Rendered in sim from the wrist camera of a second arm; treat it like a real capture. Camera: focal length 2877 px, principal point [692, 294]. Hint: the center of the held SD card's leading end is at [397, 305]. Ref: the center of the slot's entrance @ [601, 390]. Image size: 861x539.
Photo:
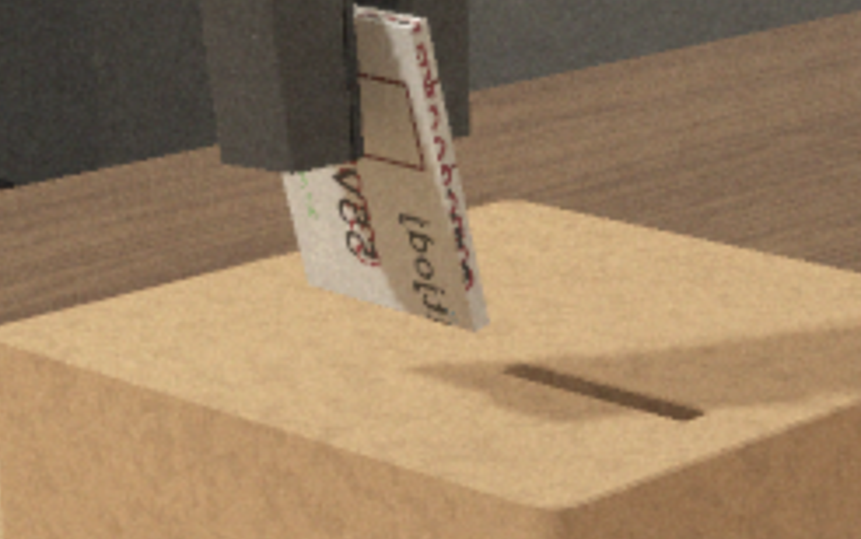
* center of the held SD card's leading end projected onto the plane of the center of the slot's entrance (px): [400, 400]
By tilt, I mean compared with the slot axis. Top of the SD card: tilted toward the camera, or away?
Toward
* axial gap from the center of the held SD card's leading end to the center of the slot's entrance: 9.9 mm
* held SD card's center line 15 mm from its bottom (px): [366, 168]
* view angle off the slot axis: 73°
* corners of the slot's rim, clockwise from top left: [494, 370], [523, 361], [712, 411], [683, 421]
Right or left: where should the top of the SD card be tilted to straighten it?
right
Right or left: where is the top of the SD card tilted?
left
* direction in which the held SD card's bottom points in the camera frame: [0.15, 0.88, 0.45]
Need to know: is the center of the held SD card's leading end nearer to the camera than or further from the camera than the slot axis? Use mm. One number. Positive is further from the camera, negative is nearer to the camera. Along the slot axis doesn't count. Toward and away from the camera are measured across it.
-2.0
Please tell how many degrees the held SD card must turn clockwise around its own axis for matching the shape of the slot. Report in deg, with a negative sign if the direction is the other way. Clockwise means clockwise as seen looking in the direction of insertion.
0
